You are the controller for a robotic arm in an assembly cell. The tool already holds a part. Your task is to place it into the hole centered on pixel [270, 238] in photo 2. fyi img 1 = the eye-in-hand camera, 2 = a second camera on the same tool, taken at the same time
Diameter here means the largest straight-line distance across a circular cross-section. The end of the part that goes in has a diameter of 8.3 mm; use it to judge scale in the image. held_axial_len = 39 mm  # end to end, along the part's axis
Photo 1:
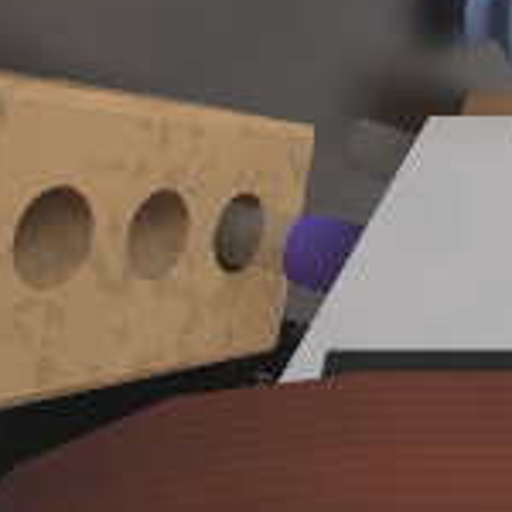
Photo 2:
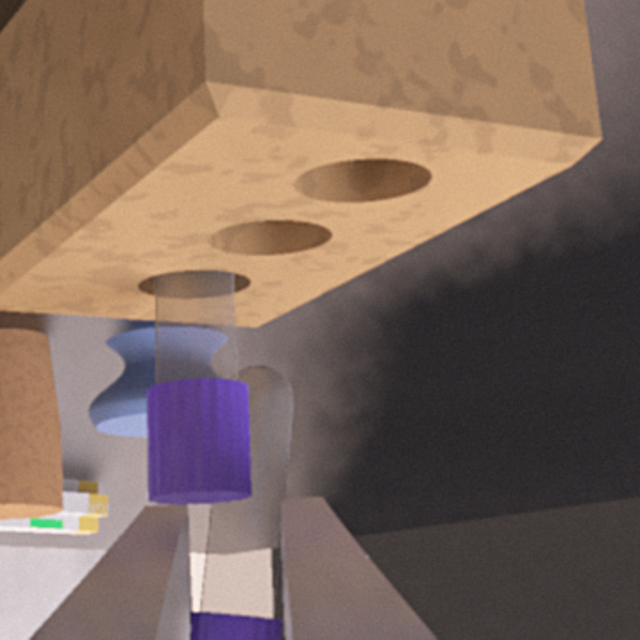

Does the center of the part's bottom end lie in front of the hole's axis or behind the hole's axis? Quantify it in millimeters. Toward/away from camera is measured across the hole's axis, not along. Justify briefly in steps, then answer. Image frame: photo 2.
Photo 2: tip at [261, 366], hole at [270, 238]
Photo 1: tip at [342, 138], hole at [158, 235]
Let g be the gap along the axis, d the offset away from photo 2's camera, and s the offset to the right in photo 2
s ≈ -1.5 mm
In photo 2 it looks 15.0 mm out along the axis: 0.96 g + 0.28 d = 15.0
In photo 1 it looks -21.8 mm across the axis (down is positive): -0.61 d - 0.8 s = -21.8
Solving: g = 4.6 mm, d = 37.7 mm
Answer: behind, 37.7 mm
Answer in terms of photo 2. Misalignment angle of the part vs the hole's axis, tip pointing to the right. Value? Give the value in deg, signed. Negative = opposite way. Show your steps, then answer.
Tip at [261, 366]
20 mm back along its center line: [243, 541]
If it were straight, that would be at [268, 542]
The difference has a component of 25.1 px to the left
At about 8.84 px/mm, that's 25.1 / 8.84 = 2.8 mm
Its tail end leans asin(2.8 / 20) = 8° that way, so its tip points to the right
Answer: 8
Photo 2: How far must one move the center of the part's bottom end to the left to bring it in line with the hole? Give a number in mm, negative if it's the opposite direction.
-1.5
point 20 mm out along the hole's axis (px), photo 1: [289, 269]
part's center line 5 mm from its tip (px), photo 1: [370, 148]
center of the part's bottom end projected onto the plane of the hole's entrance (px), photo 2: [259, 329]
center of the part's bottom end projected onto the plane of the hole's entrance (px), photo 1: [318, 134]
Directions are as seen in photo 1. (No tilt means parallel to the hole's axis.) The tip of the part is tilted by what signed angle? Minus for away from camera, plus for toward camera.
+5°
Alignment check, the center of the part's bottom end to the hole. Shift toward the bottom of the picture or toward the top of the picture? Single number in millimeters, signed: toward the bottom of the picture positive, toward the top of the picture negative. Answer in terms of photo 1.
19.0
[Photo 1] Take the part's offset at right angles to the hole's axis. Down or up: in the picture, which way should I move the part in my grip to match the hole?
down
